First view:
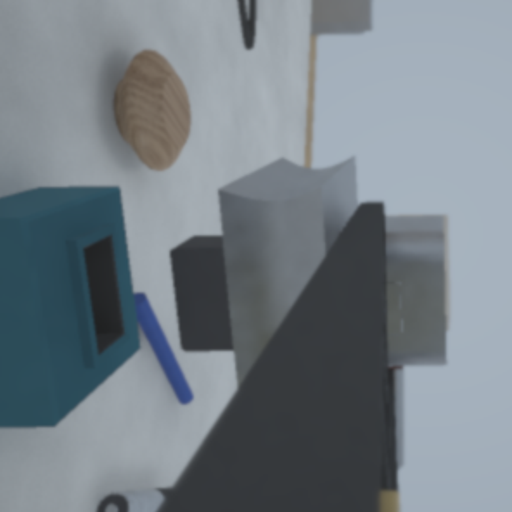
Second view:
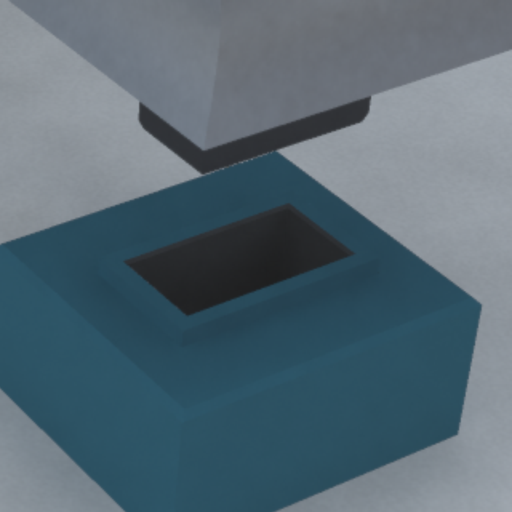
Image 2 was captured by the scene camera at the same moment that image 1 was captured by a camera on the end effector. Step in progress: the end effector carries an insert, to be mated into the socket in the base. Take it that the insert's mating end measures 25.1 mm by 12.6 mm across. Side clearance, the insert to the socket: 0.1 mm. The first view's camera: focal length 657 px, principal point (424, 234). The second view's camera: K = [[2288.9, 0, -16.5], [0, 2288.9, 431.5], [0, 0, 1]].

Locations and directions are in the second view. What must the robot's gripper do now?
It's lined up and straight, so slide it straight in.

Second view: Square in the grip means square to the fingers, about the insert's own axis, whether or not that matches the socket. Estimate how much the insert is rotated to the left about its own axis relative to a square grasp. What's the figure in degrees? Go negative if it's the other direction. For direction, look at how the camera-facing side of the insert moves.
19.5

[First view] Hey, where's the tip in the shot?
(184, 292)

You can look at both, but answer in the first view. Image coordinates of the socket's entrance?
(105, 293)

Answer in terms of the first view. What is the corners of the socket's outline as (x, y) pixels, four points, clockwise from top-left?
(84, 249), (111, 236), (124, 333), (99, 353)

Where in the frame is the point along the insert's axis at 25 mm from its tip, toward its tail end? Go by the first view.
(288, 290)

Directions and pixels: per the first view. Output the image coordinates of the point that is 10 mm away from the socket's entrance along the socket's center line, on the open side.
(146, 293)

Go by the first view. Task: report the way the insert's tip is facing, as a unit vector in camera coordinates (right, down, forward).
[-1.00, 0.02, 0.02]

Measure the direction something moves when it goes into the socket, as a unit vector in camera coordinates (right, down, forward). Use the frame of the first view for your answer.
[-1.00, 0.02, 0.02]

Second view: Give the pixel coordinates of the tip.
(253, 125)

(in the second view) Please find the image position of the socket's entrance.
(239, 257)

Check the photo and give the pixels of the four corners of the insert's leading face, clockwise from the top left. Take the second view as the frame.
(143, 128), (300, 79), (361, 122), (202, 175)

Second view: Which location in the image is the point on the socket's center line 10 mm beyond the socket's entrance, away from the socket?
(246, 190)

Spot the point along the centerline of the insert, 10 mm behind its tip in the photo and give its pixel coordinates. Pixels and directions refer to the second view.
(261, 51)

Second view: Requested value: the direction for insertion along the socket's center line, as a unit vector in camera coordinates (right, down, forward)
[-0.02, 0.78, 0.63]

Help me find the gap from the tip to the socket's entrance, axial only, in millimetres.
19.2

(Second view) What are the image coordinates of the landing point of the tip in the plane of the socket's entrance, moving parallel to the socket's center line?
(239, 257)

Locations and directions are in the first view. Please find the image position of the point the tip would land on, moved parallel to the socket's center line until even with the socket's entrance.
(105, 293)

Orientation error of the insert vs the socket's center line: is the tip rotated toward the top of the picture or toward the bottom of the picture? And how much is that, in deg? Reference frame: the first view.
0.3 degrees down

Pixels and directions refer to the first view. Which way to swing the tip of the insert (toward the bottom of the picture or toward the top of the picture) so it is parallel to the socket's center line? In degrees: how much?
0.3 degrees up
